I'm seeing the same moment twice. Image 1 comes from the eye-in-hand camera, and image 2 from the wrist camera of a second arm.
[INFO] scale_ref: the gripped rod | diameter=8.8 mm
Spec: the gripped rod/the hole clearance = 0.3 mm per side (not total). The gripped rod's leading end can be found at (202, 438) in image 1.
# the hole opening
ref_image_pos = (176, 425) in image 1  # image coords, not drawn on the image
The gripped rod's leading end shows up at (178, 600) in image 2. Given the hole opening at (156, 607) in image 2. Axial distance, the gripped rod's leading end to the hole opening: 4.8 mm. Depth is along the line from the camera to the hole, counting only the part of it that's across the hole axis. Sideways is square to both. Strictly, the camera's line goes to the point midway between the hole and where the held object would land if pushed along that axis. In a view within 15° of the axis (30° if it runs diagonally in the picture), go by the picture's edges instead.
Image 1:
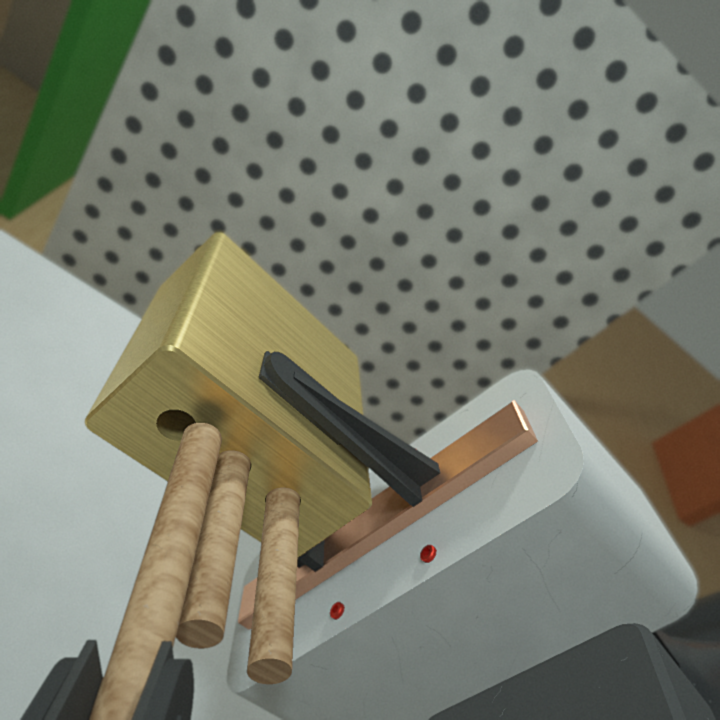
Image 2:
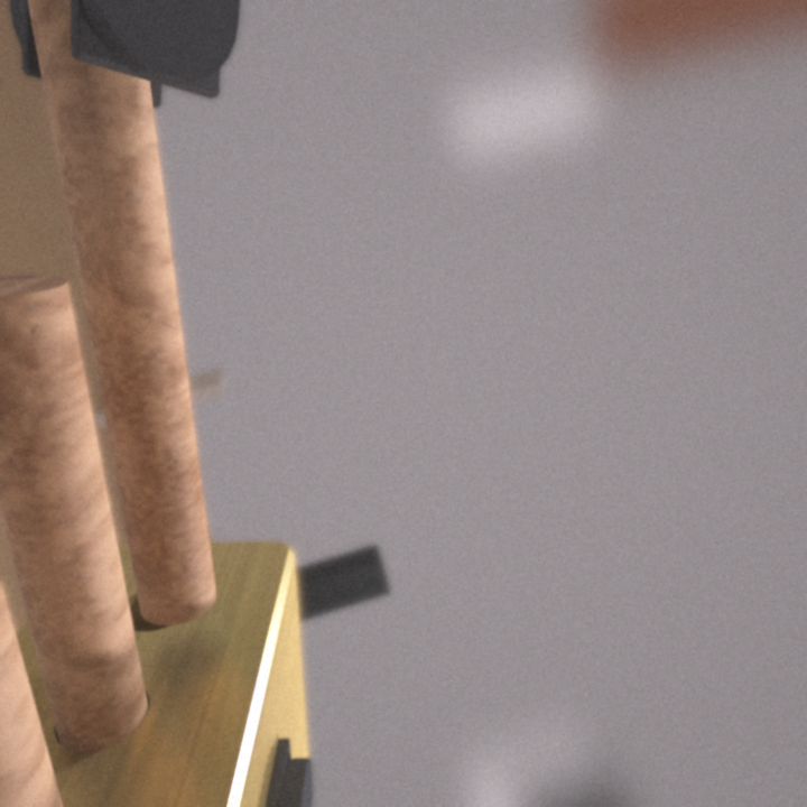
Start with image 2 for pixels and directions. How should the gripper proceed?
Shift the gripped rod 0.0027 m left and 0.0063 m away from the camera. Then guide it straight in.
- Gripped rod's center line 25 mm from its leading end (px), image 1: (179, 520)
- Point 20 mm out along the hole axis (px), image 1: (156, 484)
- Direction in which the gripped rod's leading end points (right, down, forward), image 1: [-0.05, -0.53, 0.85]
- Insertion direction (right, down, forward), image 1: [-0.06, -0.53, 0.85]
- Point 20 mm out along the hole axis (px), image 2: (133, 470)
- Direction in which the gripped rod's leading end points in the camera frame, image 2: [0.00, 0.93, 0.37]
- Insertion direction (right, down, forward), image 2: [0.00, 0.93, 0.38]
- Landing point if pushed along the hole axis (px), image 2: (183, 632)
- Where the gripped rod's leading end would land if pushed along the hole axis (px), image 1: (206, 425)
